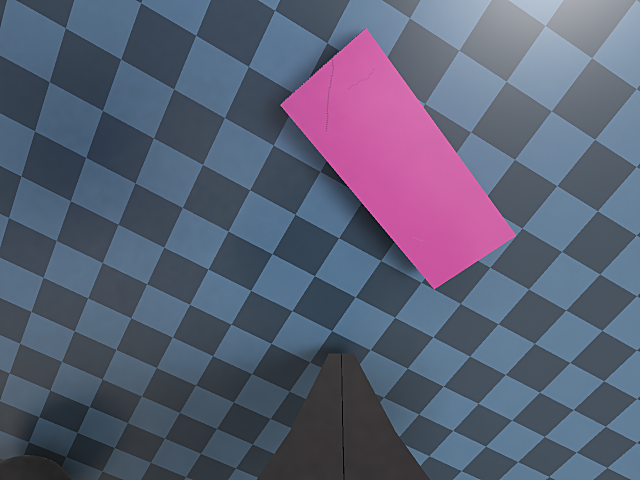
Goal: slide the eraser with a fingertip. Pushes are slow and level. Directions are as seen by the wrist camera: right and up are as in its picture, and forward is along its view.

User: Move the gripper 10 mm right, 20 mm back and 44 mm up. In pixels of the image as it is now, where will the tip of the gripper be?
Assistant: [390, 194]

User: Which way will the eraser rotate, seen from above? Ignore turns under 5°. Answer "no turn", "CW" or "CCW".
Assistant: CCW
